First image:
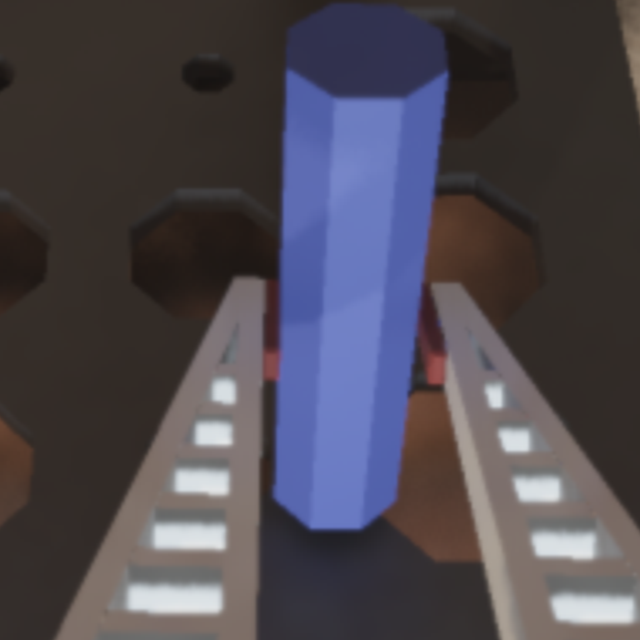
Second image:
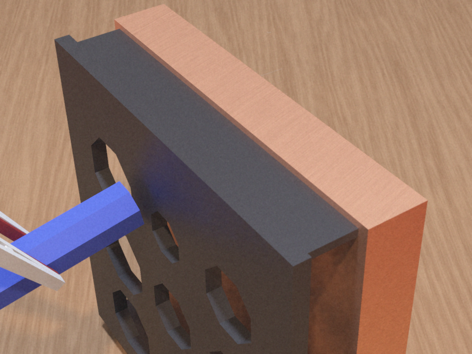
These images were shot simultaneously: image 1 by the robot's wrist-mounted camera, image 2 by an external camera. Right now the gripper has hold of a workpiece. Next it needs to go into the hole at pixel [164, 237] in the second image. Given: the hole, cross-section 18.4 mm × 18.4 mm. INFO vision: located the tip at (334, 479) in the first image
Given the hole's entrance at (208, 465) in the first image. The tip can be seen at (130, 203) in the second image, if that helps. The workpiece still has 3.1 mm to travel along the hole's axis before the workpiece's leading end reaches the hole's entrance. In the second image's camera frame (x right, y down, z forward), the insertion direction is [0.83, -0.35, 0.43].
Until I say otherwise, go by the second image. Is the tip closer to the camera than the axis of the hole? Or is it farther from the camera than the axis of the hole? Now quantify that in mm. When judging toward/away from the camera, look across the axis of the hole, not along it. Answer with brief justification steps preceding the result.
The second image: tip at (130, 203), hole at (164, 237)
The first image: tip at (334, 479), hole at (208, 465)
Let g be the gap along the axis, d the offset away from the second image's camera, and s the offset downward in the second image
s ≈ -15.6 mm
In the second image it looks 6.4 mm out along the axis: 0.94 g + 0.34 d + 0.01 s = 6.4
In the first image it looks 18.2 mm across the axis (right is positive): 0.75 d - 0.66 s = 18.2
Solving: g = 3.2 mm, d = 10.5 mm
So: farther, 10.5 mm
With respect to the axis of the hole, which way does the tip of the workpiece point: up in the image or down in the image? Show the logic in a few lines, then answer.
Tip at (130, 203)
30 mm back along its center line: (54, 247)
If it were straight, that would be at (51, 236)
The difference has a component of 11.6 px down in the image
At about 2.95 px/mm, that's 11.6 / 2.95 = 3.9 mm
Its tail end leans asin(3.9 / 30) = 7° that way, so its tip points up in the image
So: up
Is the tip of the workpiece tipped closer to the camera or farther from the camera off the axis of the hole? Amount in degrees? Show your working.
If it were straight, the workpiece would be seen about 71° from end-on
It's seen about 79° from end-on
Its tail end leans 79 - 71 = 8° farther from the camera, so its tip points closer to the camera
So: closer, 8 degrees
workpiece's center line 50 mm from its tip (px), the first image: (353, 228)
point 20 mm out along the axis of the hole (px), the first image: (205, 398)
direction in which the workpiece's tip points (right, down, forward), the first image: [-0.01, 0.71, 0.71]
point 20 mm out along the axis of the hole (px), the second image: (112, 260)
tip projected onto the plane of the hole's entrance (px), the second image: (137, 200)
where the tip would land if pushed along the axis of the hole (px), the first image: (333, 489)
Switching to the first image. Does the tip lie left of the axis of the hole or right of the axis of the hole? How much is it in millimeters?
right, 18.6 mm
